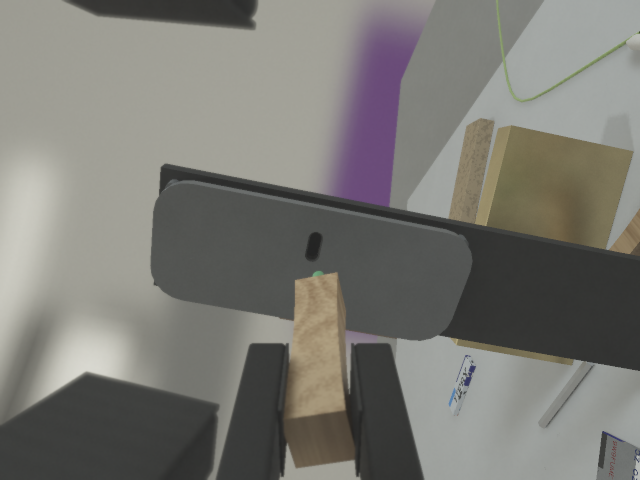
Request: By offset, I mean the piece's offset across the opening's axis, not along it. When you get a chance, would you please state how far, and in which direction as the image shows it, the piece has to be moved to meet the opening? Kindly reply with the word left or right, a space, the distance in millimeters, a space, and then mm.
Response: left 3.2 mm
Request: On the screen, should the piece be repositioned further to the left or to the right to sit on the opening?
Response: It should be repositioned further to the left.
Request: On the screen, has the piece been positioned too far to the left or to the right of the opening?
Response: It has been positioned too far to the right.
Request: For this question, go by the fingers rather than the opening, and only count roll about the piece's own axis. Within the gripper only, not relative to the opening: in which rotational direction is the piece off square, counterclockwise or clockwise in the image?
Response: Counterclockwise
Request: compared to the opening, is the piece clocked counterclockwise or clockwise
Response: counterclockwise
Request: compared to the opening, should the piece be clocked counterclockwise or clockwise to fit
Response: clockwise
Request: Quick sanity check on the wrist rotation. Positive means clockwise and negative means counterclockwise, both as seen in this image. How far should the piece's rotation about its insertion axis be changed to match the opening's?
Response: 23°
